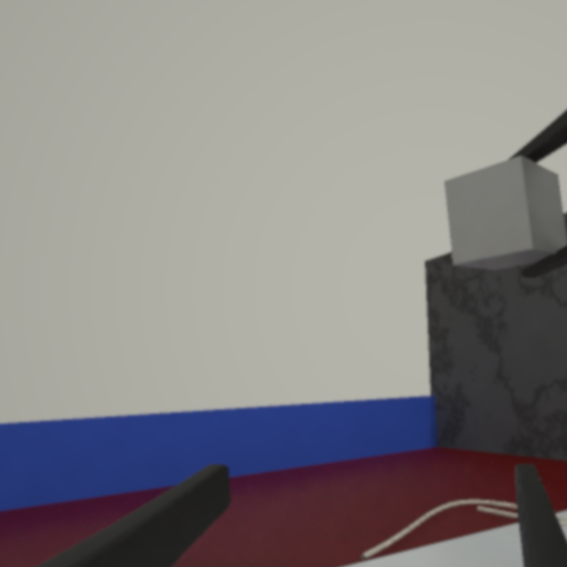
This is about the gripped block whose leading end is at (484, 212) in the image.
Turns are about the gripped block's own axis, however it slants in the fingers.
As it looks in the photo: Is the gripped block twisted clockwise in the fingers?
yes

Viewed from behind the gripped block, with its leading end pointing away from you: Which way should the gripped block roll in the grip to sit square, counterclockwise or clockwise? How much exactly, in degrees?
clockwise, 18 degrees

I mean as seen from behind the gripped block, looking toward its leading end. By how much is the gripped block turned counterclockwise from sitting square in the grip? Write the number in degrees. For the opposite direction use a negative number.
+18
